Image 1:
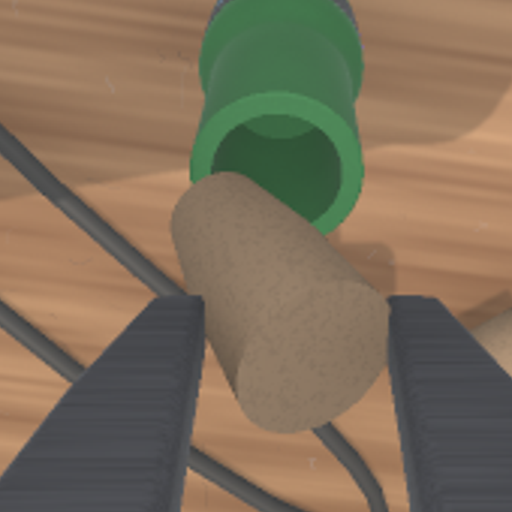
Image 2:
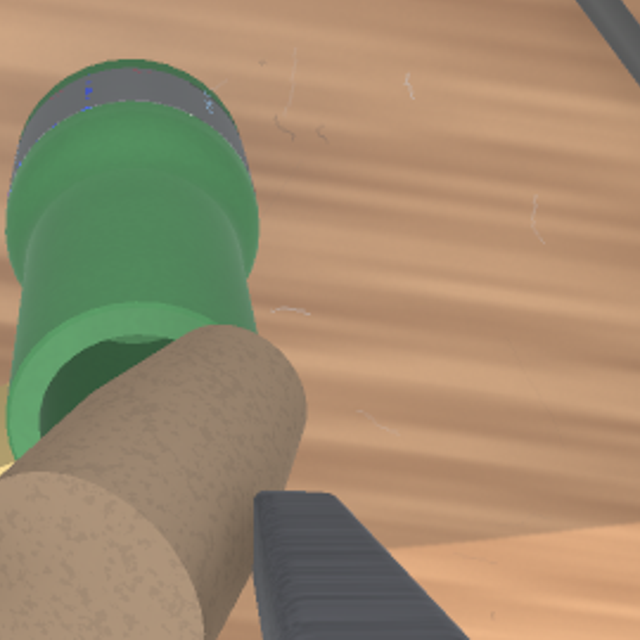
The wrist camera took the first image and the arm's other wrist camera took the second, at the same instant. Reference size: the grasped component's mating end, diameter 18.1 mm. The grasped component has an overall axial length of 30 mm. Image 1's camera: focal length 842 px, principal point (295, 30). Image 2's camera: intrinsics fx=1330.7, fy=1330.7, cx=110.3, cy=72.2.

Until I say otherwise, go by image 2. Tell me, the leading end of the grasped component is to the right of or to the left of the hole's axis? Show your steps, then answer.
Leading end at (233, 396), hole at (139, 423)
Gap along the axis ≈ 3.1 mm
Pushed straight in, it lands at (229, 377)
Its miss has a component of 94.7 px to the right
Scale that way ≈ 10.98 px/mm
Offset = 94.7 / 10.98 = 8.6 mm
=> Right
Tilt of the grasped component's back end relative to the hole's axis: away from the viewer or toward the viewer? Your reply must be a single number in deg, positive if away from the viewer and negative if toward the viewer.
-5
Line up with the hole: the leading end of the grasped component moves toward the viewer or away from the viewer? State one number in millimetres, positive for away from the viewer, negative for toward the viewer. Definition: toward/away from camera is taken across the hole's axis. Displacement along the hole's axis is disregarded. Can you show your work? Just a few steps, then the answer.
Image 2: leading end at (233, 396), hole at (139, 423)
Image 1: leading end at (217, 216), hole at (276, 174)
Let g be the gap along the axis, d the offset away from image 2's camera, and s the offset to the right in image 2
s ≈ 8.6 mm
In image 2 it looks -2.1 mm out along the axis: 0.55 g + 0.84 d - 0.05 s = -2.1
In image 1 it looks 6.1 mm out along the axis: 0.47 g - 0.87 d + 0.13 s = 6.1
Solving: g = 3.1 mm, d = -4.0 mm
=> 4.0
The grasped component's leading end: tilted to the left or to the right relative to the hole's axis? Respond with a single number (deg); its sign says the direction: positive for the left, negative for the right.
-25
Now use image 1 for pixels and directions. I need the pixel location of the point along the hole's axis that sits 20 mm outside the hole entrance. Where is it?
(273, 255)
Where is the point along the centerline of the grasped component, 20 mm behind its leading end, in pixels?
(277, 301)
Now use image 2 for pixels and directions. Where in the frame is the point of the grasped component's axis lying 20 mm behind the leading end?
(138, 517)
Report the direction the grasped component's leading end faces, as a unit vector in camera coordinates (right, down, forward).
[0.44, -0.25, 0.87]
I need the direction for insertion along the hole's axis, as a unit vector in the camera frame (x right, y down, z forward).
[0.00, -0.31, 0.95]
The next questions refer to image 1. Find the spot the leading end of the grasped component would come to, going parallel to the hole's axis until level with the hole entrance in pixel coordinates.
(219, 204)
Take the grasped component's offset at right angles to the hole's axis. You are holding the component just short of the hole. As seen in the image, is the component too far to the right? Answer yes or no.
No
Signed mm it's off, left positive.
7.6 mm
